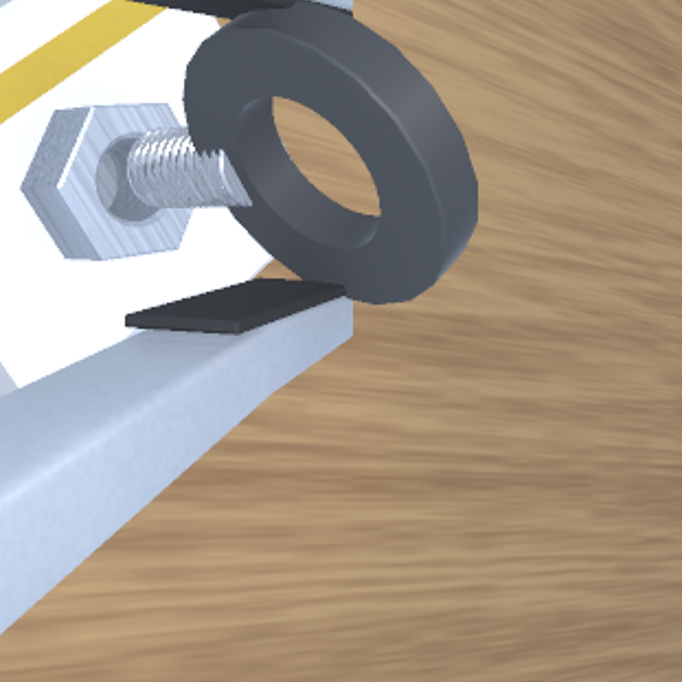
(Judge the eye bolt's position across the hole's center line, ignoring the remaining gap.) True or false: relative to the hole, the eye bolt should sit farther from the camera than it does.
True
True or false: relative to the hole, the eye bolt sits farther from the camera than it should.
False
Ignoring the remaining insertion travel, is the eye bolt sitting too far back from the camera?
No.
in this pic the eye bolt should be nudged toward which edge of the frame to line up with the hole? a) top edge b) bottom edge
b
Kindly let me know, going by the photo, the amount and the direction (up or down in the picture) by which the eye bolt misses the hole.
Up, 1.2 mm
